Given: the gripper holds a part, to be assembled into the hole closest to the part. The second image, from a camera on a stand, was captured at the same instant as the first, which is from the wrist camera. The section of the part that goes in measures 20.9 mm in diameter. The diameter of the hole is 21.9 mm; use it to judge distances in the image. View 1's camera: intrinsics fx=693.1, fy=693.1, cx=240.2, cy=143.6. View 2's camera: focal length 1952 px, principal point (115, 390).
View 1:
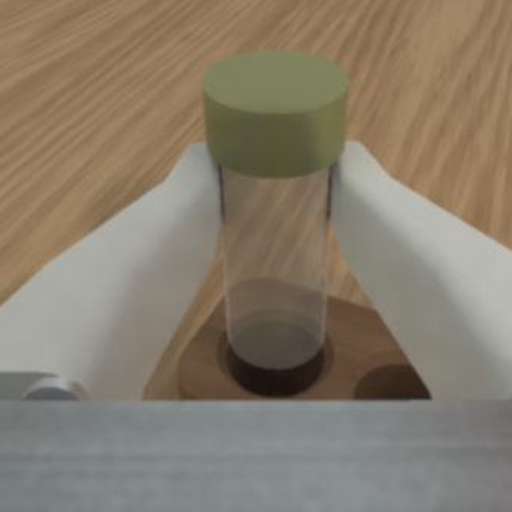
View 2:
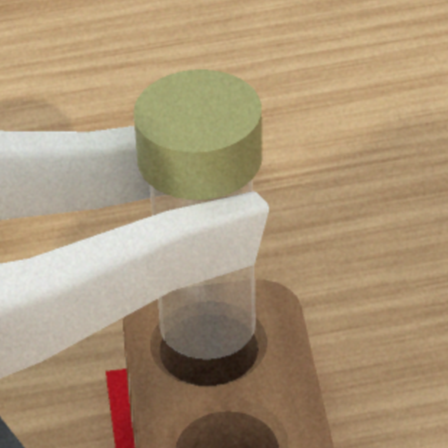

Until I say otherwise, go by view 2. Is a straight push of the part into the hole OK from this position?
Yes. It's lined up and straight, so push it straight in.
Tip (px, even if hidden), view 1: (275, 334)
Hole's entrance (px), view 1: (275, 350)
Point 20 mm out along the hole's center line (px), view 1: (274, 282)
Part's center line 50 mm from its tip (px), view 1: (275, 134)
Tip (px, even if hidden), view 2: (207, 327)
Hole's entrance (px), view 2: (208, 343)
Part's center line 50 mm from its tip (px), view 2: (199, 152)
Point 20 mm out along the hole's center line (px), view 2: (205, 278)
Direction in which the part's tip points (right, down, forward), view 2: [0.07, 0.67, 0.74]
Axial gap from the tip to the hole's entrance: 5.3 mm
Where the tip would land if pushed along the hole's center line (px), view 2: (208, 343)
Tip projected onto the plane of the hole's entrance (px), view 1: (275, 351)
